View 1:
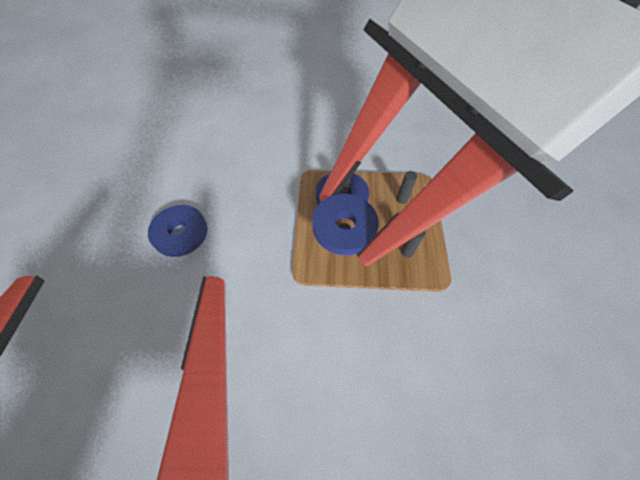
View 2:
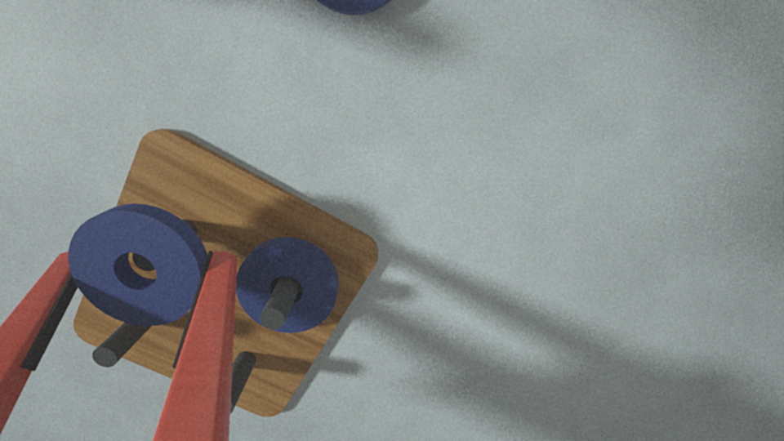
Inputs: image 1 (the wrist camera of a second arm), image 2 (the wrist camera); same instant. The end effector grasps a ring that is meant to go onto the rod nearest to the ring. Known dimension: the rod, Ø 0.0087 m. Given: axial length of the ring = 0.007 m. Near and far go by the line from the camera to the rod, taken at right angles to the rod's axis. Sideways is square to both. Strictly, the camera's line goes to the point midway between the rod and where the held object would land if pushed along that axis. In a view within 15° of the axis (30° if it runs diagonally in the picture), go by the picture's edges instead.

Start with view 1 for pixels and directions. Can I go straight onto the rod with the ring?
Yes. It's lined up and straight, so slide it straight on.
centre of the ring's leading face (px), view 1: (344, 227)
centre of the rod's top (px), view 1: (344, 228)
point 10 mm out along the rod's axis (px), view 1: (345, 219)
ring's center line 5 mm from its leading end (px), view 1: (345, 222)
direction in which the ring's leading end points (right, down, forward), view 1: [0.00, 0.48, 0.88]
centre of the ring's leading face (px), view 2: (148, 261)
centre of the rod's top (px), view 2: (145, 259)
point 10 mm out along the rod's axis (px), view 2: (126, 273)
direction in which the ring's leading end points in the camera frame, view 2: [0.00, -0.33, 0.94]
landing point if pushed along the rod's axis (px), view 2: (149, 260)
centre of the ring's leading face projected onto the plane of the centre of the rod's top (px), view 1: (344, 227)
